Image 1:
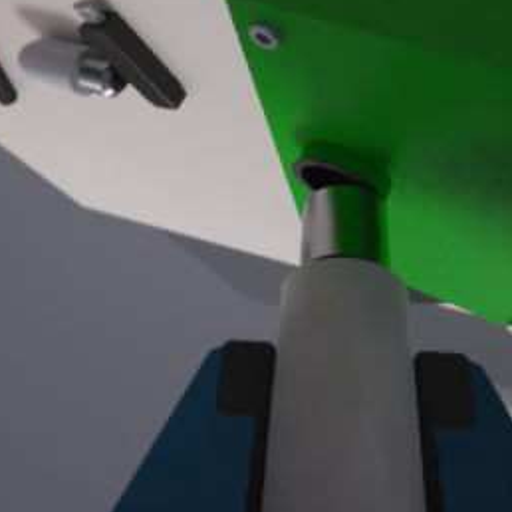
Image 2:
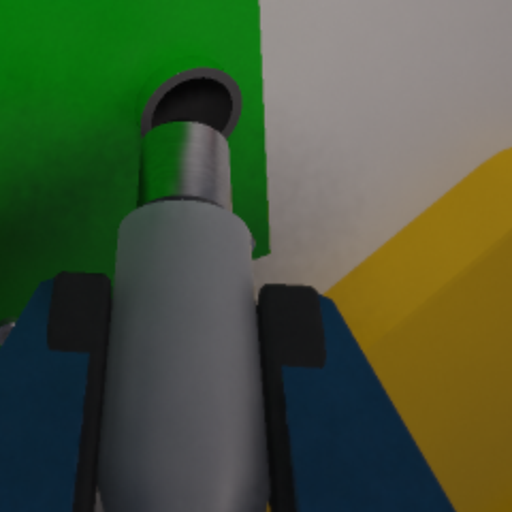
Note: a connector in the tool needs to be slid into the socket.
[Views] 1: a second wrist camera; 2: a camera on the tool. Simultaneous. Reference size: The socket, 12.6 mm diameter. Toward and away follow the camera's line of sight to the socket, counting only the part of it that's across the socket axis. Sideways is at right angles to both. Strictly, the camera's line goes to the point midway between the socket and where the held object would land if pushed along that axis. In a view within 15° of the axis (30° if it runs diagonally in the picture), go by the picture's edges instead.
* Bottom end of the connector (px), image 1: (345, 201)
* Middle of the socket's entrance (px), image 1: (337, 188)
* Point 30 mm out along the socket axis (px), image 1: (246, 403)
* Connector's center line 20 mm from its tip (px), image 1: (344, 342)
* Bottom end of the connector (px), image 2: (184, 137)
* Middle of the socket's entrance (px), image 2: (192, 115)
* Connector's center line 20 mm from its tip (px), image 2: (183, 288)
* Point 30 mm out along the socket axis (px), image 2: (303, 295)
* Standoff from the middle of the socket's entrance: 2.0 mm
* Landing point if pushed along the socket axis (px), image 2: (179, 128)
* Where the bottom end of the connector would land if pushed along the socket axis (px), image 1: (350, 188)
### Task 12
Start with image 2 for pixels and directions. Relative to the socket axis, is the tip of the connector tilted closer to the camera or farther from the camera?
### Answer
Closer
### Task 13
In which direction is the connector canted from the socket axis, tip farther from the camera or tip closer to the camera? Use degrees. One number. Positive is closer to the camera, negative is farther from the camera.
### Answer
6
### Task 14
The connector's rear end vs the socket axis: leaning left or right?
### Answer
Left
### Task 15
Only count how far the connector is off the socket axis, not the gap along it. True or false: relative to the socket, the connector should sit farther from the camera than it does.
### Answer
False
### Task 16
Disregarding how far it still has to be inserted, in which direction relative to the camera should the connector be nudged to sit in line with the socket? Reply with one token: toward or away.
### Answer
toward
